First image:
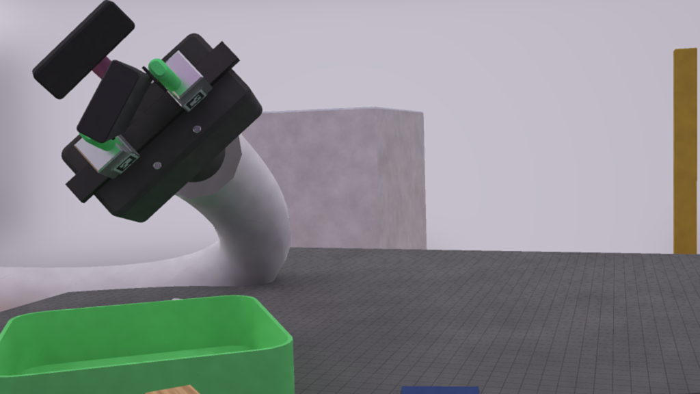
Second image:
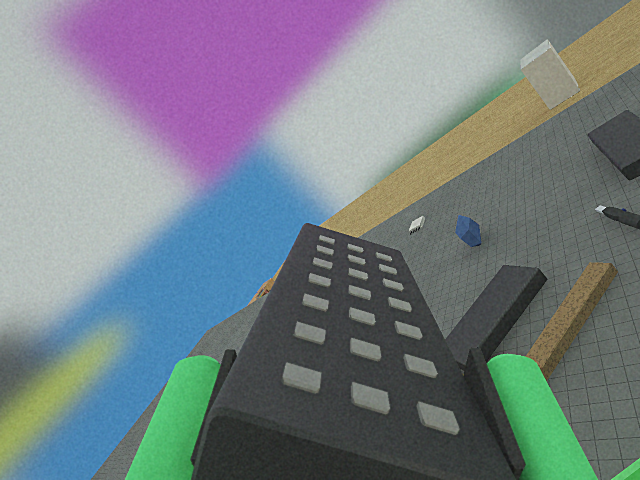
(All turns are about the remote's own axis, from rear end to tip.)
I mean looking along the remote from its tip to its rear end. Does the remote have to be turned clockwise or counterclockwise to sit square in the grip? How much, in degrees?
19 deg clockwise
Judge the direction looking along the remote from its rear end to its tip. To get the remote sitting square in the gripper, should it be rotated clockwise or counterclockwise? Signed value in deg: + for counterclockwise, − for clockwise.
19
